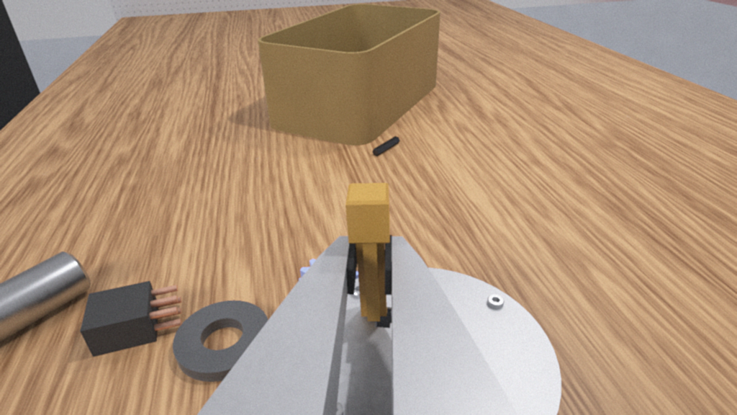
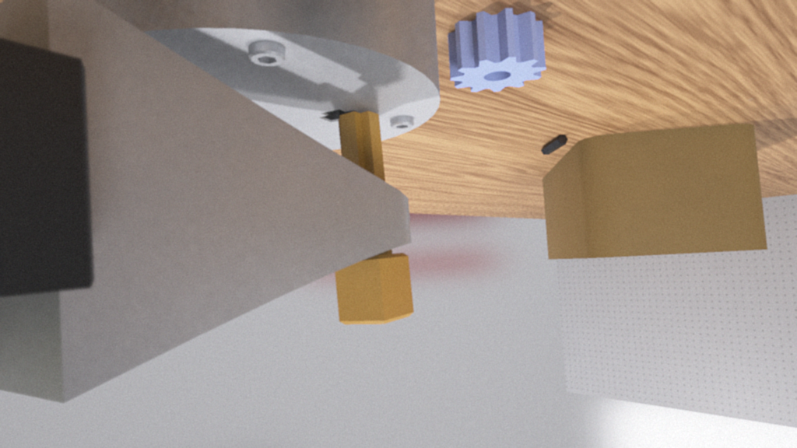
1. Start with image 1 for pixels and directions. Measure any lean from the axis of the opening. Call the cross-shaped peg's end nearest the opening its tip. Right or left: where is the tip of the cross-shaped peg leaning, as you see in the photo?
right
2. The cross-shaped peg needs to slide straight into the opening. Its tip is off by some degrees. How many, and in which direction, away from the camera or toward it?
2.5 degrees, toward the camera.
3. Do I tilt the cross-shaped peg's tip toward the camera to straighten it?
No.
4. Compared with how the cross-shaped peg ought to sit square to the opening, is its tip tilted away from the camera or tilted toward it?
Toward it
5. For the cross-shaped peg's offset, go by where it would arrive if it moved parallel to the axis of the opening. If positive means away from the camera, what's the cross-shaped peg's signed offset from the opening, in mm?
+2 mm
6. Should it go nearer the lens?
Yes
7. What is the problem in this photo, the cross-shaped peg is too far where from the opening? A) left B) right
A
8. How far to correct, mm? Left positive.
-4 mm
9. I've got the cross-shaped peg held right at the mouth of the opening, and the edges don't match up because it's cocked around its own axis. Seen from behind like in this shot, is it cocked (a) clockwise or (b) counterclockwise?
b
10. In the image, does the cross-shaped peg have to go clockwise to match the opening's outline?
Yes.
